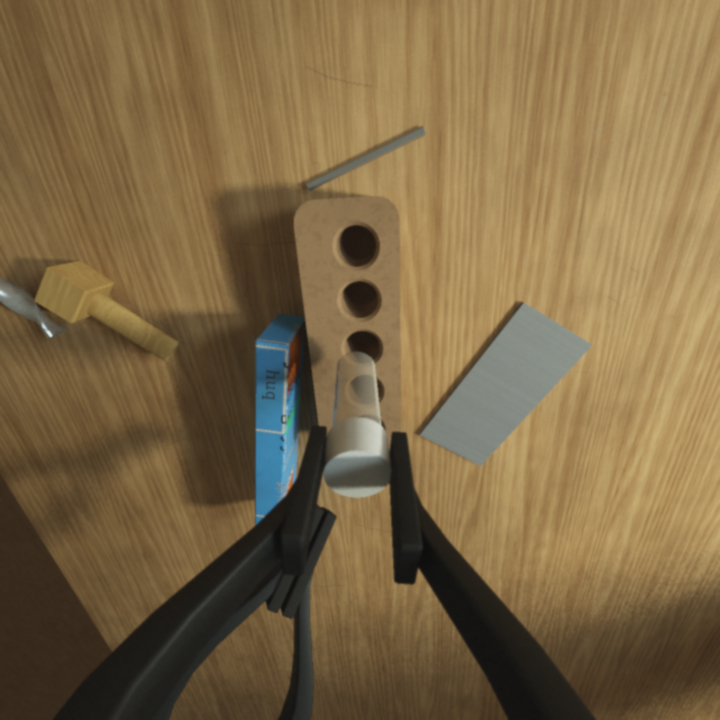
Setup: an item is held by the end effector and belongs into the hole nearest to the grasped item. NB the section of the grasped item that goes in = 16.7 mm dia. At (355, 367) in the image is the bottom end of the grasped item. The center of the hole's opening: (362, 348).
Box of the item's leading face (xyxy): [338, 352, 372, 381]
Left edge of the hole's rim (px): (344, 346)
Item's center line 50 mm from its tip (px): (357, 453)
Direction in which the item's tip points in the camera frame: [-0.02, -0.52, 0.85]
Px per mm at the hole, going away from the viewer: 1.9
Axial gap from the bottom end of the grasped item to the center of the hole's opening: 17.9 mm
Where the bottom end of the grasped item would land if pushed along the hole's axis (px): (357, 351)
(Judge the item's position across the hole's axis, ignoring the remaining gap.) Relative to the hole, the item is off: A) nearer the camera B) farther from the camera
B
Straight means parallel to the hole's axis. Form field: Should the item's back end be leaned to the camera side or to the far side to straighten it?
The back end should be leaned 7° to the camera side.
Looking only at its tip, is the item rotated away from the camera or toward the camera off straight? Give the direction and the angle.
Toward the camera, 7°
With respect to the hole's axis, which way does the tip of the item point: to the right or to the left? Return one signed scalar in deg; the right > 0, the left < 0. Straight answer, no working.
-4
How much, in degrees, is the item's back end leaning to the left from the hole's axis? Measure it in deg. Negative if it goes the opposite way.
-4
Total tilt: 8°
